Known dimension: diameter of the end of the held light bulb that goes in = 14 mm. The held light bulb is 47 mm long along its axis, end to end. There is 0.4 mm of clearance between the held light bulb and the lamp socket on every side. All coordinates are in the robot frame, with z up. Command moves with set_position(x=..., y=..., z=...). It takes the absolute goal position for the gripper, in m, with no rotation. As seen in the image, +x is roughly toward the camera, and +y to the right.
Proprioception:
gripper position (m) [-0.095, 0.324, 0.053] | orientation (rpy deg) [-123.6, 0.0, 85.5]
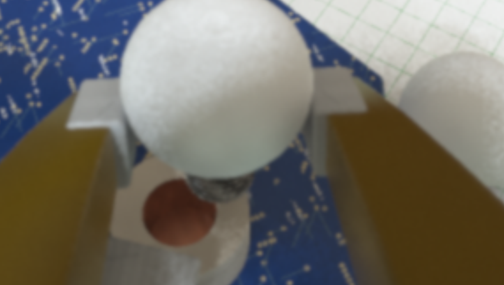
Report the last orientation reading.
[-123.6, 0.0, 85.5]
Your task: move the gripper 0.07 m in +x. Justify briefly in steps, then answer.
Now at [-0.095, 0.324, 0.053]
Move by [0.070, 0.000, 0.000]
x: -0.095 + 0.070 = -0.025
y: 0.324 + 0.000 = 0.324
z: 0.053 + 0.000 = 0.053
Answer: set_position(x=-0.025, y=0.324, z=0.053)
